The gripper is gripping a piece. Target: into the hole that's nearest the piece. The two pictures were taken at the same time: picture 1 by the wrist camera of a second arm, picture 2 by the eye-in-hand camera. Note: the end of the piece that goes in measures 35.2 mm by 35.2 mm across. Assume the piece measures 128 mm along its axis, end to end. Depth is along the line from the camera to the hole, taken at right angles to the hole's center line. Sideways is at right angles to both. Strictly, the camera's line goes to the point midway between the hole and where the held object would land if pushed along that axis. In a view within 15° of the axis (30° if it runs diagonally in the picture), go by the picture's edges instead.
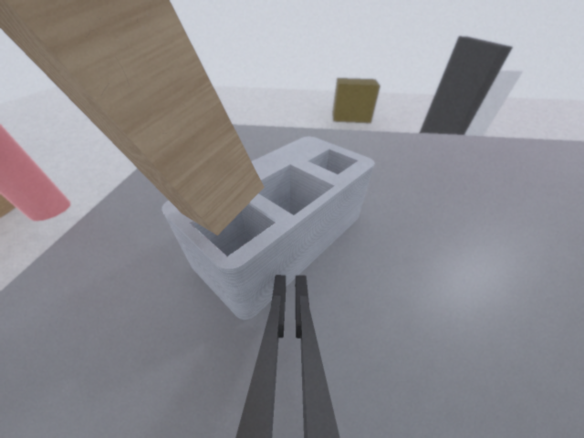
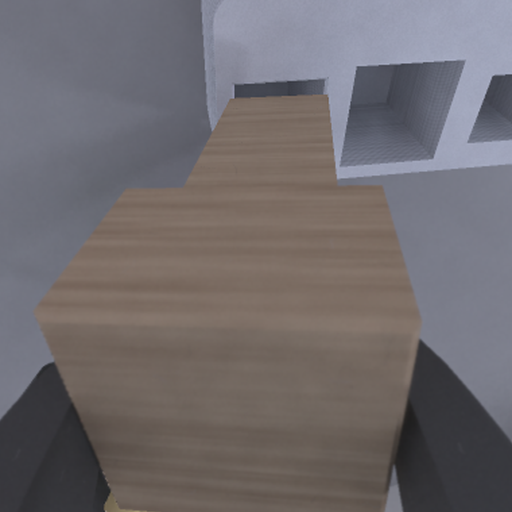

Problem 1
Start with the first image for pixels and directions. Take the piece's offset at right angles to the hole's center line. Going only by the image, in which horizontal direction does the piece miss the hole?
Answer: Leftward
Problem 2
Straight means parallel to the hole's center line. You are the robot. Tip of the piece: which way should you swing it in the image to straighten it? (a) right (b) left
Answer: b
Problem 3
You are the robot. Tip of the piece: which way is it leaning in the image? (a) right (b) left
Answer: a
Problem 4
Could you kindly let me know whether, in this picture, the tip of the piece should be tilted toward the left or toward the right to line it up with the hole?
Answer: The tip should be tilted toward the left.
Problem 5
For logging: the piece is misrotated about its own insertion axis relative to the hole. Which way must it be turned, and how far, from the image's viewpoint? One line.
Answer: clockwise 4.1 degrees
